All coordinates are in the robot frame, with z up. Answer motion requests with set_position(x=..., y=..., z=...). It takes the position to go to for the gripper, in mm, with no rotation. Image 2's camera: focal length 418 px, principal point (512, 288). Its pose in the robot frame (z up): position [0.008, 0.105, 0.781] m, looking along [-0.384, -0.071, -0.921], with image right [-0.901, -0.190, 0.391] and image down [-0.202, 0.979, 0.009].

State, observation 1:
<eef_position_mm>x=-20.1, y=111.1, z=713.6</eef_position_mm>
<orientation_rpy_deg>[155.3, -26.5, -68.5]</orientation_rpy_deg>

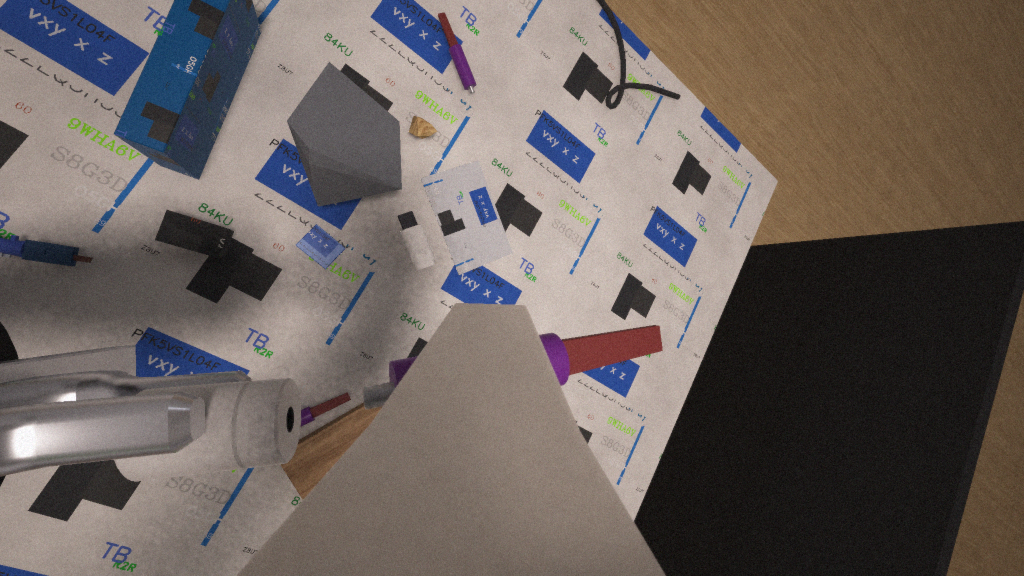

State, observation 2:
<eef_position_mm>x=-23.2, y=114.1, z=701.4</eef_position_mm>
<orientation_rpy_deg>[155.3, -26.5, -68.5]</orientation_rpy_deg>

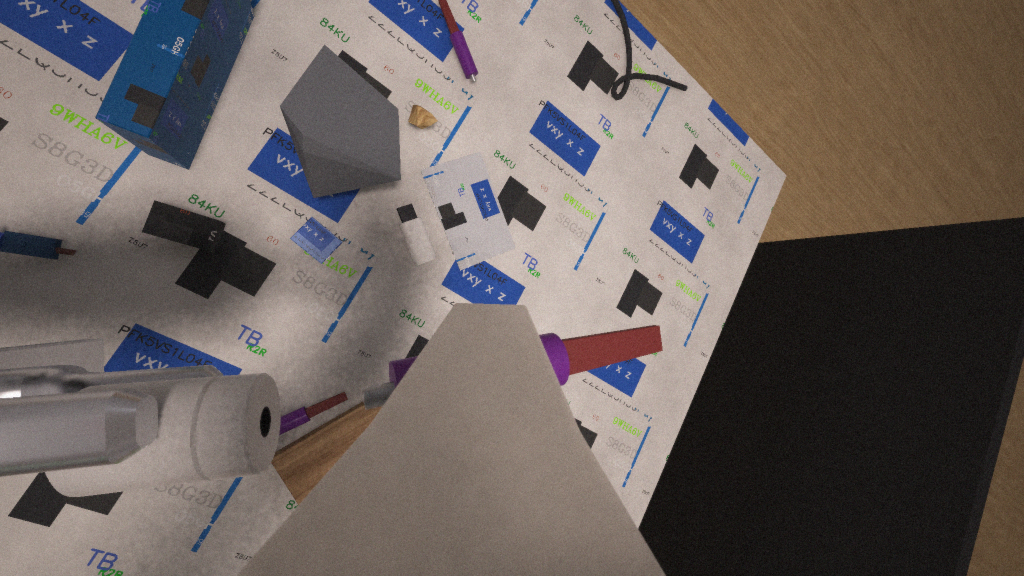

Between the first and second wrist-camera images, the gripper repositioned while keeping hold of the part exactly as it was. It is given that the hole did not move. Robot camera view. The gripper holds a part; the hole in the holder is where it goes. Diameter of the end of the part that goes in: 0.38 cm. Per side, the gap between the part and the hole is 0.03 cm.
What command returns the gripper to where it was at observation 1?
set_position(x=-20.1, y=111.1, z=713.6)

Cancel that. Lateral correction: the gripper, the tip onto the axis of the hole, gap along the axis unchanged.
set_position(x=-23.1, y=115.7, z=704.1)

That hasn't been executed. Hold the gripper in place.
set_position(x=-23.2, y=114.1, z=701.4)
